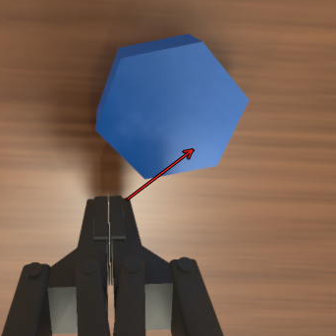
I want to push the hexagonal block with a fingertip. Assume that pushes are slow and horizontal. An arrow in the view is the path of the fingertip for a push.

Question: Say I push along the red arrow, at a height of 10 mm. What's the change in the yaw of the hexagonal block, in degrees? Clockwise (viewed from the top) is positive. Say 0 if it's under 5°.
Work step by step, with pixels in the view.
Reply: The push goes from [127, 199] to [192, 150].
In the view, it goes mostly right.
The center of mass is at [166, 105].
The push's line passes below the center of mass.
Pushing right, below the center of mass, turns it counterclockwise.
Answer: -33
